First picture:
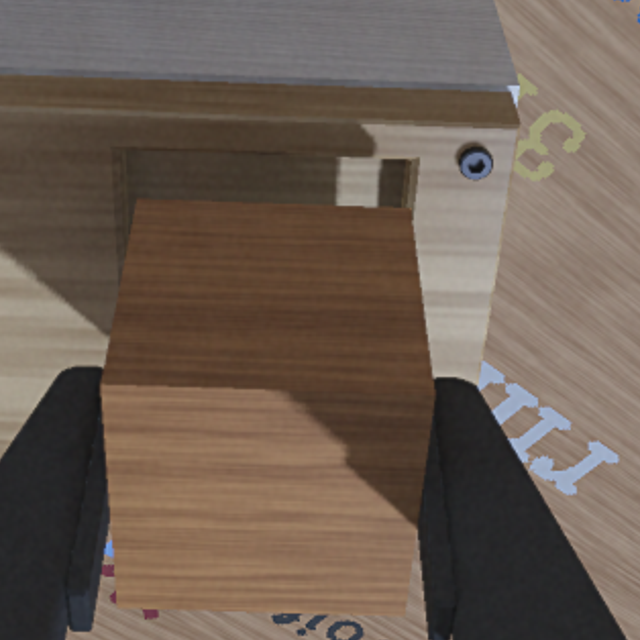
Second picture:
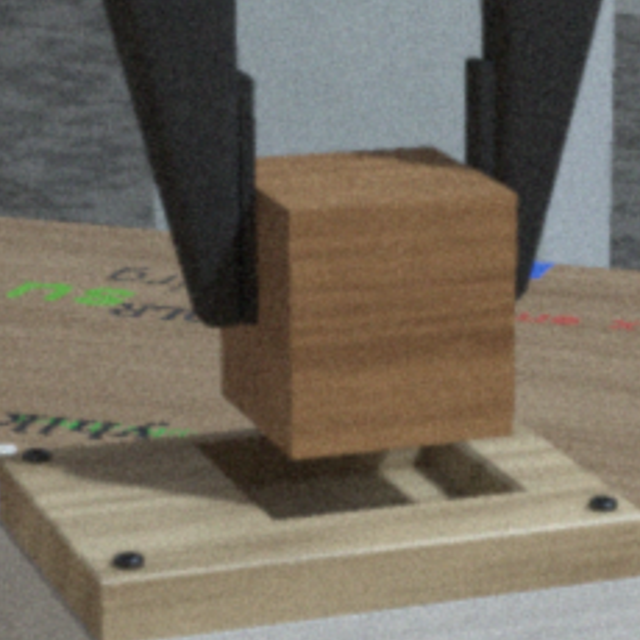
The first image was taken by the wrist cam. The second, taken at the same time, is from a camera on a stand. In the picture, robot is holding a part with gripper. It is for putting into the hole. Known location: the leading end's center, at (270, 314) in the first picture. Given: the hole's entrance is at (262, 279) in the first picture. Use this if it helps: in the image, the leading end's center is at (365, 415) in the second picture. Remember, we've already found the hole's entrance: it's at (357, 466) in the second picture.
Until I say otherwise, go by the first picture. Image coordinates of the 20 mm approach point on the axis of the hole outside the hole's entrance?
(258, 364)
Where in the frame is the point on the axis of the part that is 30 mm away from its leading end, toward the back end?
(266, 458)
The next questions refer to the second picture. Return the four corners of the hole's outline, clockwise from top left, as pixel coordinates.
(199, 444), (431, 420), (521, 490), (276, 518)
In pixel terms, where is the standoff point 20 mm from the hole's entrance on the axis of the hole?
(356, 346)
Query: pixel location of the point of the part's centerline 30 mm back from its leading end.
(364, 232)
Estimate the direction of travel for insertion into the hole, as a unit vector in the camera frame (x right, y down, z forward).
[-0.04, 0.94, 0.33]
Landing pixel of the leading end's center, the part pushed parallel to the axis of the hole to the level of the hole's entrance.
(366, 466)
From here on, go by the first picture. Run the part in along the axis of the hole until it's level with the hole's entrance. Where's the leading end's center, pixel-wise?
(271, 280)
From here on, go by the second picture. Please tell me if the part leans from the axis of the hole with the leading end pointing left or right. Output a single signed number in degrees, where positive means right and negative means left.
0.0
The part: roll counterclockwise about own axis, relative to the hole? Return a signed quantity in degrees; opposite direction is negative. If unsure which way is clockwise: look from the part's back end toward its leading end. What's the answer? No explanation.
0.0
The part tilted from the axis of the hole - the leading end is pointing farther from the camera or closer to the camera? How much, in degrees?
0.0°
